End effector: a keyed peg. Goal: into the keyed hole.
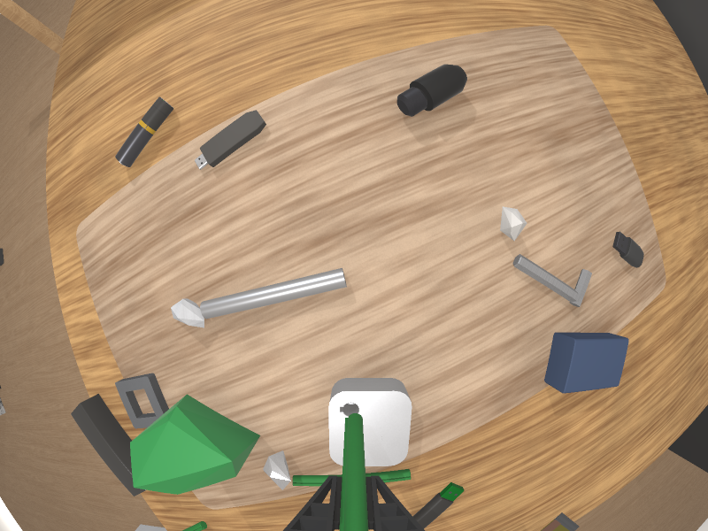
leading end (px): (355, 418)
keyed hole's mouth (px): (350, 409)
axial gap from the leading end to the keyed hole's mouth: 9.6 mm
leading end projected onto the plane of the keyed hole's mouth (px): (355, 410)
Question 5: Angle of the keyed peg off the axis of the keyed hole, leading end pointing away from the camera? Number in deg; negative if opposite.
-2.1
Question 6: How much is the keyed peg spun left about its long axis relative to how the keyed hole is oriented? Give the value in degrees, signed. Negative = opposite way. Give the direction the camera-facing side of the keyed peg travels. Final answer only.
0.7
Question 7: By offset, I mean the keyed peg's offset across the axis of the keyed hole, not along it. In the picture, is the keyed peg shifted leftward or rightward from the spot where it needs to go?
It's shifted rightward.
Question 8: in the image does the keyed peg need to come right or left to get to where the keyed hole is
left
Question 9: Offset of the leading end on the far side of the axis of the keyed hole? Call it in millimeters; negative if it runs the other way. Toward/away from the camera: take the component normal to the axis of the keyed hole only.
0.2
